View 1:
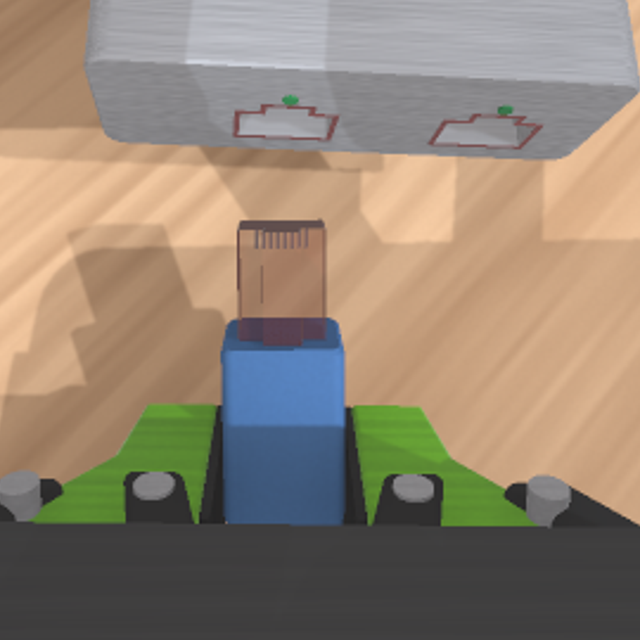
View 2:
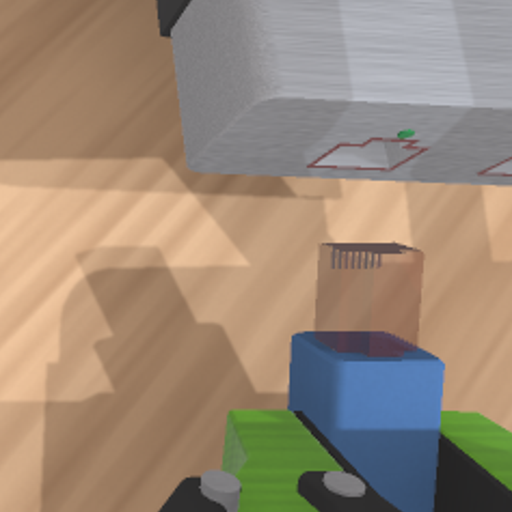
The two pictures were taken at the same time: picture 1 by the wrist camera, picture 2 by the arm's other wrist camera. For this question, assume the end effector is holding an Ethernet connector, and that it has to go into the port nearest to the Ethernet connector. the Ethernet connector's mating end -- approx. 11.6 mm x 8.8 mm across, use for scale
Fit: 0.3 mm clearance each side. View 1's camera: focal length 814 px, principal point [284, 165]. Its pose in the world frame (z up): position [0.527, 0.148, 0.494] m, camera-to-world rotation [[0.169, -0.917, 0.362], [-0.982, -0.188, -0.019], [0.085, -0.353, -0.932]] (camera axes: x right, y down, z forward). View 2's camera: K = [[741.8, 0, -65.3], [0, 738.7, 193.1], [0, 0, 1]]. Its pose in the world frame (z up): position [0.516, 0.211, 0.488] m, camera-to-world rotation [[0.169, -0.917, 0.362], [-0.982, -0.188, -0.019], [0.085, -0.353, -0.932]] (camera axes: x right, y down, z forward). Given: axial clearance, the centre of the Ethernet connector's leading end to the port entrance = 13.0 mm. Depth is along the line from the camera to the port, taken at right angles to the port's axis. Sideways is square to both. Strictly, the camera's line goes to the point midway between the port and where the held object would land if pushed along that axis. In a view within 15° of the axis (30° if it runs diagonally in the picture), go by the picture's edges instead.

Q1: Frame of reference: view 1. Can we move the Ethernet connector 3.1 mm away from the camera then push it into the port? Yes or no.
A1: No. That move goes the wrong way. Swing the Ethernet connector's rear end 28 degrees toward the camera, pivoting on its tip. Roll it 5 degrees clockwise, as seen from its rear end. Move the Ethernet connector 3.1 mm toward the camera. Then push it straight in.
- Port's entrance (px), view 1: [284, 126]
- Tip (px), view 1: [281, 224]
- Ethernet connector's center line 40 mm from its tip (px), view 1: [284, 506]
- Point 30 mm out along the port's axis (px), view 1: [282, 350]
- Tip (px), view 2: [370, 246]
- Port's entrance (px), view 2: [366, 157]
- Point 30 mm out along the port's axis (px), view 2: [410, 361]
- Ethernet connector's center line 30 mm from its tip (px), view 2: [357, 440]
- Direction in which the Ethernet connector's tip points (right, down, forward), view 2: [-0.01, -0.99, -0.12]
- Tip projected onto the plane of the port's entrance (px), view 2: [353, 165]
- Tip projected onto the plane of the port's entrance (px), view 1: [282, 135]
